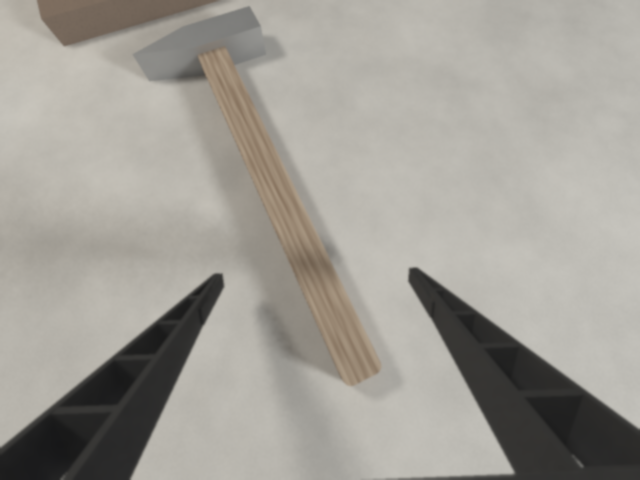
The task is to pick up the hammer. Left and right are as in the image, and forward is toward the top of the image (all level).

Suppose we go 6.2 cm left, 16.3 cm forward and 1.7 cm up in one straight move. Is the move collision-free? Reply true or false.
true
